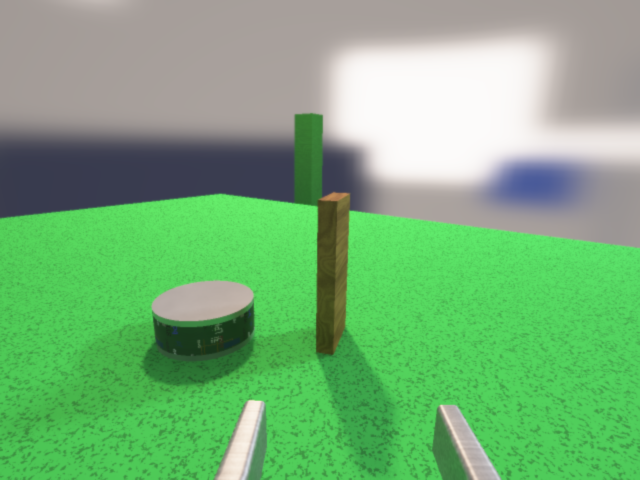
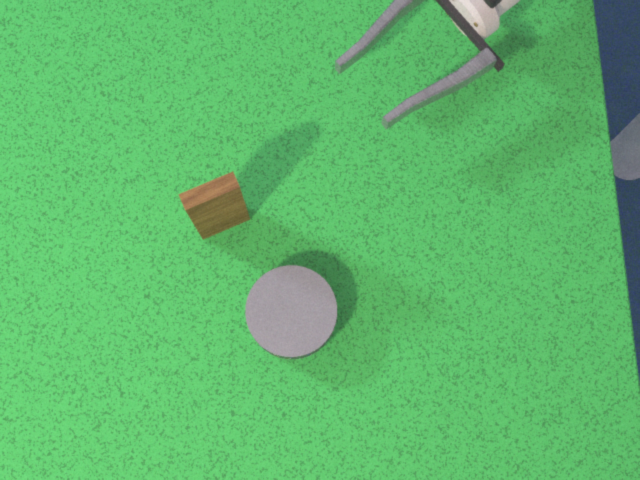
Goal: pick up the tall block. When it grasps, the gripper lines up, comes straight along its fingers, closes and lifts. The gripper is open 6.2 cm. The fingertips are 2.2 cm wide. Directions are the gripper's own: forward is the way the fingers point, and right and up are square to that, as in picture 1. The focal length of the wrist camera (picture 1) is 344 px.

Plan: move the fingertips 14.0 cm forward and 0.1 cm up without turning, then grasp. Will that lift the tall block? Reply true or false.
false
